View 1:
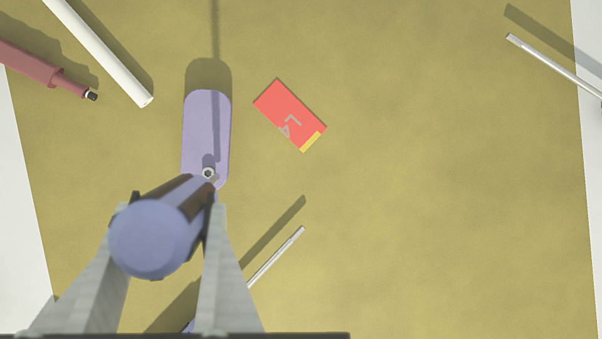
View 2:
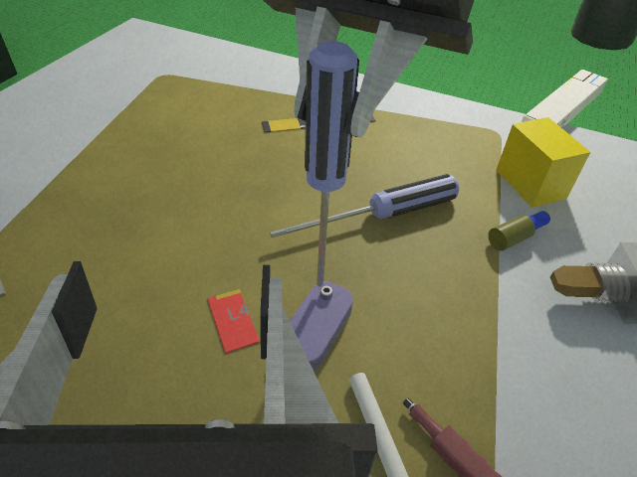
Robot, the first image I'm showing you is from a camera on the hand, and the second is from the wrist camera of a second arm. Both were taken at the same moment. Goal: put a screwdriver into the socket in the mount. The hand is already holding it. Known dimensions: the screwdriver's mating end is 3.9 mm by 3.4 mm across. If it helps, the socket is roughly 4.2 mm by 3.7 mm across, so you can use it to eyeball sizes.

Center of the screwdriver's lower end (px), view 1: (216, 176)
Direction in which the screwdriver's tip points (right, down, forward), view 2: [-0.03, 0.70, 0.71]
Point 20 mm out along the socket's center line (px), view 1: (202, 177)
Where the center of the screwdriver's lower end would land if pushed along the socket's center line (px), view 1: (217, 176)
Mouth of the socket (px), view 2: (326, 290)
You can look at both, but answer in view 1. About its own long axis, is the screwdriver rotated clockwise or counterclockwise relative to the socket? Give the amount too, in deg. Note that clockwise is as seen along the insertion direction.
Can't tell exactly from this view: somewhere between 26° clockwise and 7° counterclockwise. A closer look or another angle would help.
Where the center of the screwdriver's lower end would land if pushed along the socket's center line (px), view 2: (320, 285)
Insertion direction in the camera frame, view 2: [-0.03, 0.70, 0.71]
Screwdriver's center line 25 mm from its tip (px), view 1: (211, 181)
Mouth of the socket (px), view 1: (207, 173)
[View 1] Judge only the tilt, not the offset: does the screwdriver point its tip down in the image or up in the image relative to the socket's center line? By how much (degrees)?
0°
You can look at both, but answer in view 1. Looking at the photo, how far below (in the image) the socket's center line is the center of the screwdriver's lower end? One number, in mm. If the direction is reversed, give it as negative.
1.5
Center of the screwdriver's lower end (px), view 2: (320, 284)
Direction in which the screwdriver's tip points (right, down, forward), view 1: [-0.08, -0.09, 0.99]
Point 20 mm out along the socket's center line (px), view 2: (328, 267)
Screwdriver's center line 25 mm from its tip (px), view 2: (321, 255)
